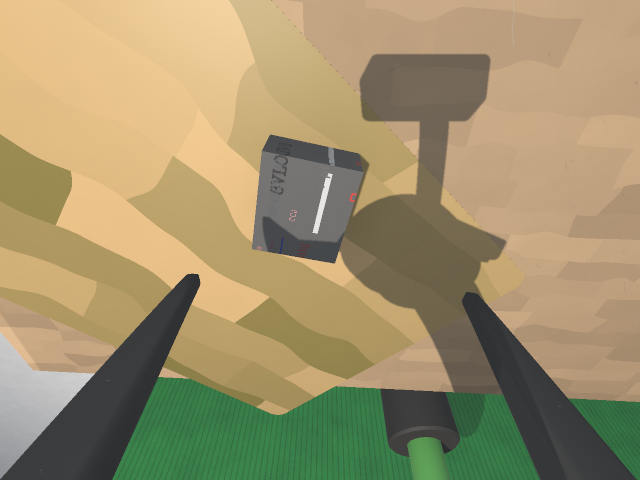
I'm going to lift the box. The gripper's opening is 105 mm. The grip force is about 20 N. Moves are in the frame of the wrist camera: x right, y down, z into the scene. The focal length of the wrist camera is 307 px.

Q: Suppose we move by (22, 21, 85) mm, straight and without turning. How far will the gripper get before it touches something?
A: All the way

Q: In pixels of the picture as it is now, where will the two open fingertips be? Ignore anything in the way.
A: (282, 293) and (437, 304)

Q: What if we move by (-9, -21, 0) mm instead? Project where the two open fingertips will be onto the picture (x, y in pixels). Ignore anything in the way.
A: (175, 225) and (440, 244)

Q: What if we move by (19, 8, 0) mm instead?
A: (247, 299) and (510, 316)

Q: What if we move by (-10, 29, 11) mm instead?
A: (186, 344) and (429, 358)

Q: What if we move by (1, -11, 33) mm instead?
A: (226, 248) and (434, 262)

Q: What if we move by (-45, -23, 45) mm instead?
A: (149, 224) and (343, 238)

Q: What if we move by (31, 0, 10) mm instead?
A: (280, 276) and (523, 292)

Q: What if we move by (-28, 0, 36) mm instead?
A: (173, 270) and (377, 283)
